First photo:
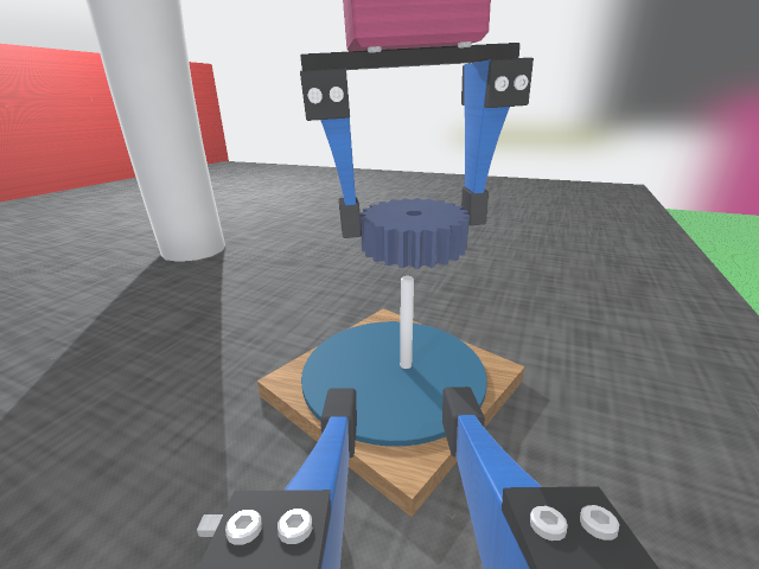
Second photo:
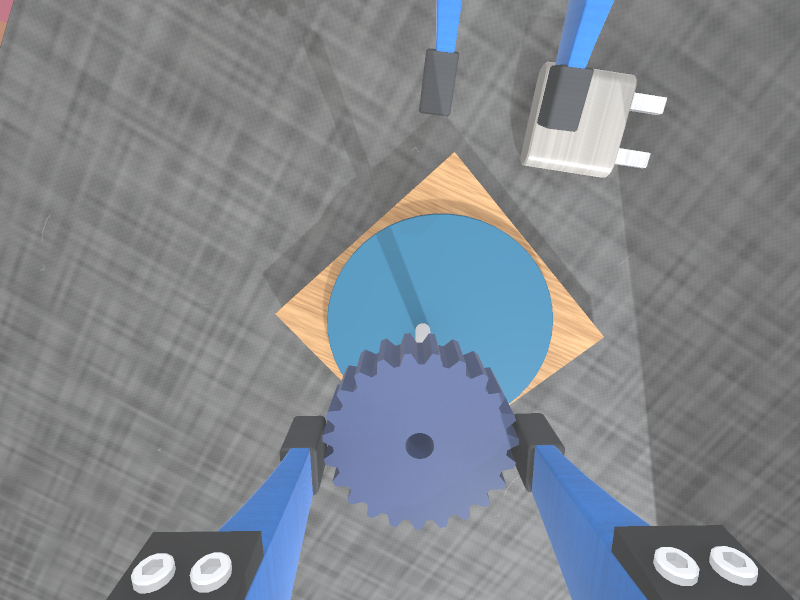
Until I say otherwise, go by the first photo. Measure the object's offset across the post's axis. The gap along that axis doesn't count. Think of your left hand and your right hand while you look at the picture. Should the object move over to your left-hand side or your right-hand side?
It should move over to the left-hand side.
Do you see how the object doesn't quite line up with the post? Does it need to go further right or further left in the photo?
It needs to go further left.
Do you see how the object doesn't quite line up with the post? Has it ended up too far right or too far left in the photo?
It's ended up too far right.
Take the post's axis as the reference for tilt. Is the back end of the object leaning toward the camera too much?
Yes
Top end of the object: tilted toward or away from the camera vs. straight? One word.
toward
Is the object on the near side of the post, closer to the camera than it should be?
No
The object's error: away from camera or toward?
Away from the camera.
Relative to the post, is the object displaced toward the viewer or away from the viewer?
Away from the viewer
